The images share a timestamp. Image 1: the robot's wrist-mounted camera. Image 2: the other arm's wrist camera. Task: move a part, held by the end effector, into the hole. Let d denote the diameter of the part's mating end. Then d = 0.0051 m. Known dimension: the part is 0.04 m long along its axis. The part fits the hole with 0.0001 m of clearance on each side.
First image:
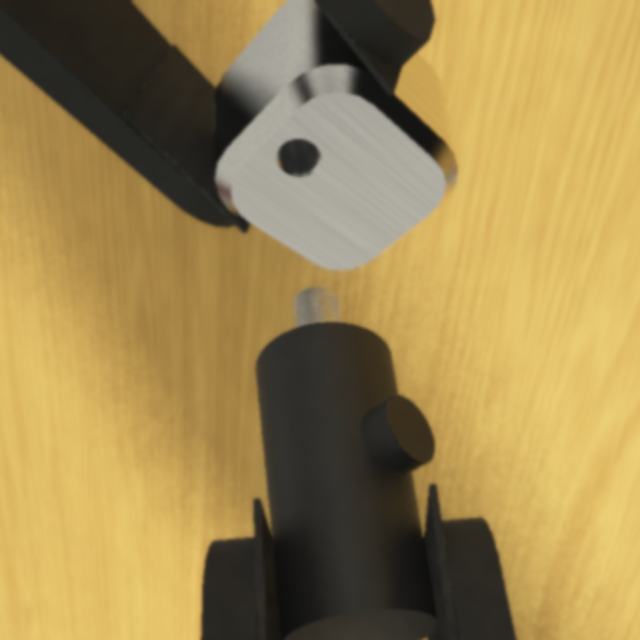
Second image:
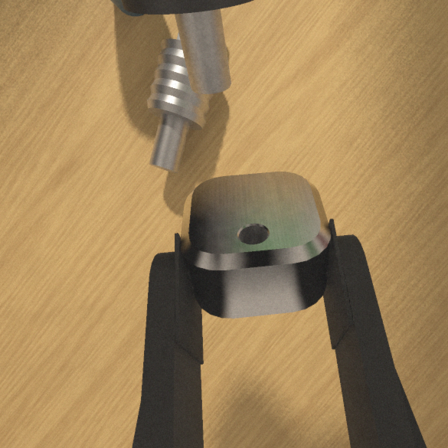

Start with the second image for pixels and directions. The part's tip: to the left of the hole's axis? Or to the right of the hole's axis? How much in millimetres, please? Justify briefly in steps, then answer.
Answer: Leading end at (211, 87), hole at (253, 233)
Gap along the axis ≈ 26.5 mm
Pushed straight in, it lands at (236, 243)
Its miss has a component of 18.1 px to the left
Scale that way ≈ 5.57 px/mm
Offset = 18.1 / 5.57 = 3.2 mm
So: left, 3.2 mm

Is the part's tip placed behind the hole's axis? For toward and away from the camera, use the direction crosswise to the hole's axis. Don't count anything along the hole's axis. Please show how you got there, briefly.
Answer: The second image: leading end at (211, 87), hole at (253, 233)
The first image: leading end at (315, 301), hole at (298, 158)
Let g be the gap along the axis, d the offset away from the second image's camera, and s the offset to the right in the second image
s ≈ -3.2 mm
In the second image it looks 18.7 mm out along the axis: 0.76 g + 0.65 d + 0.02 s = 18.7
In the first image it looks 0.6 mm across the axis (right is positive): 0.74 d - 0.67 s = 0.6
Solving: g = 26.5 mm, d = -2.1 mm
So: no
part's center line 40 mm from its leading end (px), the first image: (361, 634)
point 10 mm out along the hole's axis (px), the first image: (303, 217)
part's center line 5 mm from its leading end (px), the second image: (203, 41)
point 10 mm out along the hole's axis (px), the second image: (248, 186)
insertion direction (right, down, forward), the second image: [0.03, 0.68, 0.73]
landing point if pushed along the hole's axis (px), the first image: (301, 132)
